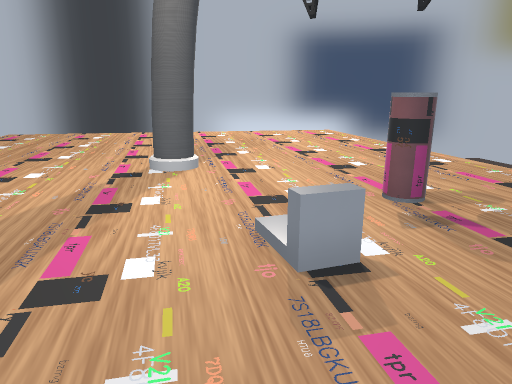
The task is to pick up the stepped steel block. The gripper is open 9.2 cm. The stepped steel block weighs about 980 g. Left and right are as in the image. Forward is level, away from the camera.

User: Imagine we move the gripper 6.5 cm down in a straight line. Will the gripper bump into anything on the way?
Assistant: No.
